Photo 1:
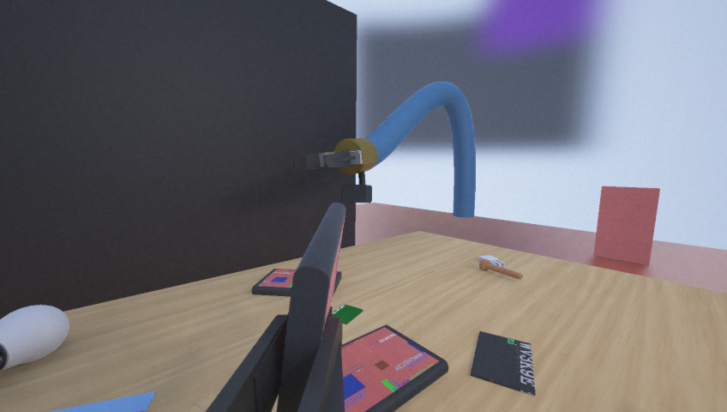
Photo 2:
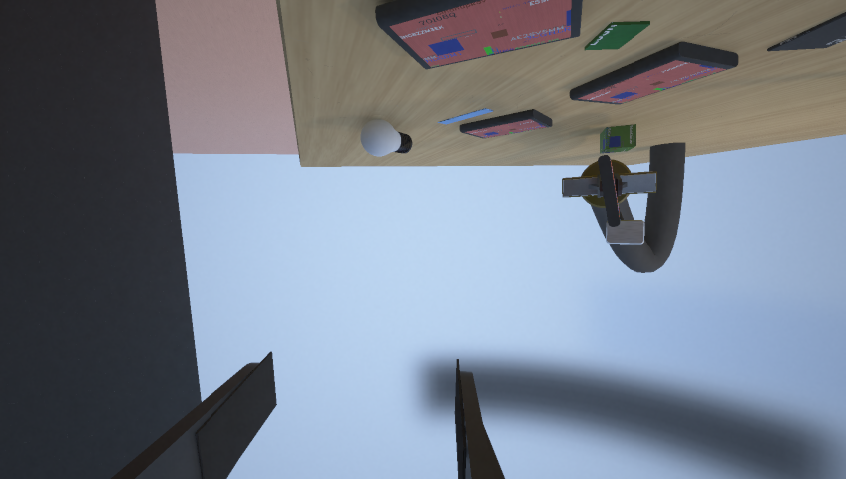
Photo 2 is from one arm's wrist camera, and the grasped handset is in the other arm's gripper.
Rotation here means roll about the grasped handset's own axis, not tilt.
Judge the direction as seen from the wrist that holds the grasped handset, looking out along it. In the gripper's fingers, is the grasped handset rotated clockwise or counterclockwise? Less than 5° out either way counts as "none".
clockwise

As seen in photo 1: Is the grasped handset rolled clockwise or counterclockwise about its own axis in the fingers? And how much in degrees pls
clockwise, 8°

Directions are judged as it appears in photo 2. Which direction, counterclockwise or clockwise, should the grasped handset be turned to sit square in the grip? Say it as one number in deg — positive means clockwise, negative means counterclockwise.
8
